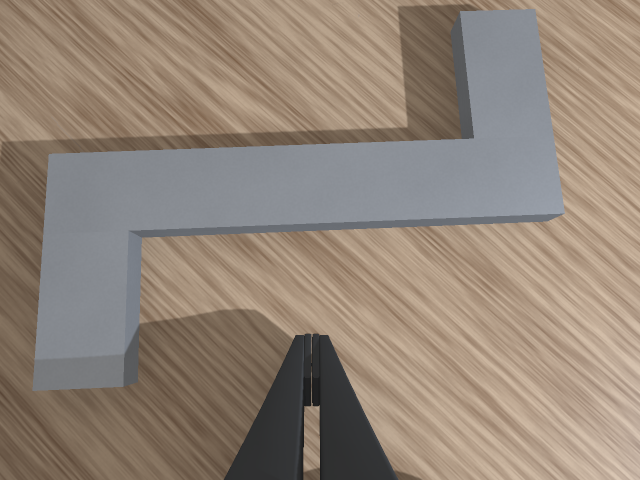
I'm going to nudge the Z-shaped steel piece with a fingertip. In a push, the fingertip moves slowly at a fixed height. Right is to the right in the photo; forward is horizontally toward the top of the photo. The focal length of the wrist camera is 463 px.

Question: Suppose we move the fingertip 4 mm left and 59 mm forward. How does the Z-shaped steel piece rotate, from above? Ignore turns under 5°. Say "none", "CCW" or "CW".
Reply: none

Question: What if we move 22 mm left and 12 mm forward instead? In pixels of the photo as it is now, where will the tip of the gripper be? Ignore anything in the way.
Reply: (240, 307)

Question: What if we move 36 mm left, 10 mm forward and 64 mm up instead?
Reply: (92, 303)

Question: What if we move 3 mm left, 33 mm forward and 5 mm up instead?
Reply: (303, 238)

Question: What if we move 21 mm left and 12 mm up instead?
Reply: (234, 350)

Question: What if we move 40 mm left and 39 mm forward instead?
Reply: (185, 221)
